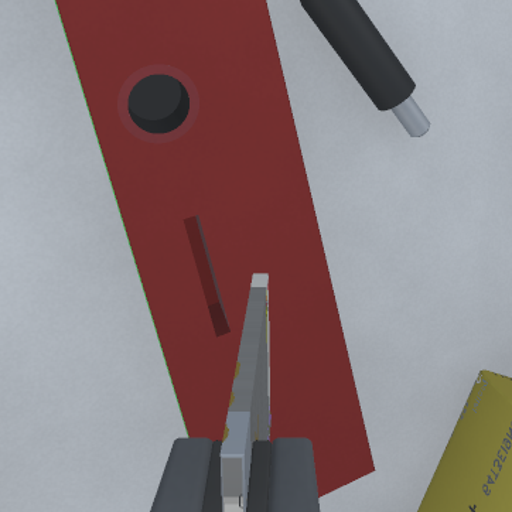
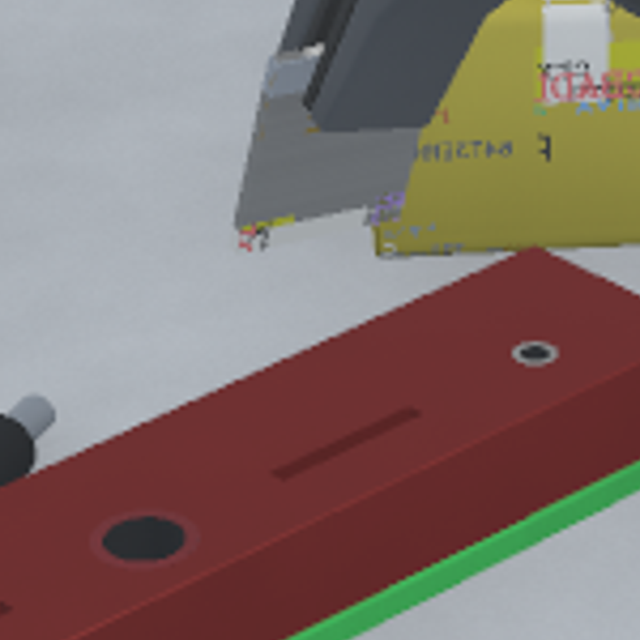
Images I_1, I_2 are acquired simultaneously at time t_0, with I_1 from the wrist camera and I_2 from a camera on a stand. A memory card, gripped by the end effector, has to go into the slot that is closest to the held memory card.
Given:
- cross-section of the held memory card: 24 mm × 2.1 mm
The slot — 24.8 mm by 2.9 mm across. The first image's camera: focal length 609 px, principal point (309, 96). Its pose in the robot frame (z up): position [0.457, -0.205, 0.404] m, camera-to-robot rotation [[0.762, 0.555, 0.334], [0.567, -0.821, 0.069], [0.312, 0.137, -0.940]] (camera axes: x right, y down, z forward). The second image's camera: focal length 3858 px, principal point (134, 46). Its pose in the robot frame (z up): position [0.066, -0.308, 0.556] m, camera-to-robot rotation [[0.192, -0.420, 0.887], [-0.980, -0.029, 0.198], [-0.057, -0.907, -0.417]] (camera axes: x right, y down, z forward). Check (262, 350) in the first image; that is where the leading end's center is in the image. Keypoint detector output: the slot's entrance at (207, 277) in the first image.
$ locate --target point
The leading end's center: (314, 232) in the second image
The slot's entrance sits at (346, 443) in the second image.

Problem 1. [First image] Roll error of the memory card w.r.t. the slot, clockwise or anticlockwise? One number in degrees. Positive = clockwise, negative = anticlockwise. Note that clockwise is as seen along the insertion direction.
12

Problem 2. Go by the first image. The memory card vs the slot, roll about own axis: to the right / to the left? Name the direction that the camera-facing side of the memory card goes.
right

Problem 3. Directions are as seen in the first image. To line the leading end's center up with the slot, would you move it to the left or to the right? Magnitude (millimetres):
4 mm left

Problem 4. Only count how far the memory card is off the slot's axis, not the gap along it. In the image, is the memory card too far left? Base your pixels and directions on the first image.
No

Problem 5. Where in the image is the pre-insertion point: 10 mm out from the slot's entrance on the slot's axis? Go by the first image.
(216, 301)

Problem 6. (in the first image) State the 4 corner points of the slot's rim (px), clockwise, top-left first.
(183, 219), (198, 214), (230, 331), (216, 337)

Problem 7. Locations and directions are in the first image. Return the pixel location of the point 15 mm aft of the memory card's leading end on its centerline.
(252, 429)

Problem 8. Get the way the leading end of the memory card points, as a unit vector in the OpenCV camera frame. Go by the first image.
[0.00, -0.21, 0.98]

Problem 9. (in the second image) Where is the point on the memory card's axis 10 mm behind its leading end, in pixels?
(327, 174)

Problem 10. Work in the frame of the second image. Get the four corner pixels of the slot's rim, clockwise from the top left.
(268, 473), (409, 406), (423, 413), (282, 481)

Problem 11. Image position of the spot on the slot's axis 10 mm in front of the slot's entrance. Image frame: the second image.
(344, 376)

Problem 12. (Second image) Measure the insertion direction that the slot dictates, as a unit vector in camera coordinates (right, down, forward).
[0.06, 0.91, 0.42]

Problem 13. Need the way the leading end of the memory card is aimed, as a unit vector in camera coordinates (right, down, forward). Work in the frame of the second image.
[-0.14, 0.76, 0.63]

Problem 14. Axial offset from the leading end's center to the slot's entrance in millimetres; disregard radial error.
30 mm

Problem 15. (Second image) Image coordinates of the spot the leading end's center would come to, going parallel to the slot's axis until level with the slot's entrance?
(323, 436)

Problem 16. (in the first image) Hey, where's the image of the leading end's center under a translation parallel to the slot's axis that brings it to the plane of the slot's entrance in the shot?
(223, 265)

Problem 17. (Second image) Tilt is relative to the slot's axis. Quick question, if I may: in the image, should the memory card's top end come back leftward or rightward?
It should come back 12° leftward.

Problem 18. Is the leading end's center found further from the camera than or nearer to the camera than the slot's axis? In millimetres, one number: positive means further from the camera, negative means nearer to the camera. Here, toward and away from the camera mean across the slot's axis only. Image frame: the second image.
2

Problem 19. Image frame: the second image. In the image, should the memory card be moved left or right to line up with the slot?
Right

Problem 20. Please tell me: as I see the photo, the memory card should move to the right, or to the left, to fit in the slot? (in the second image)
To the right
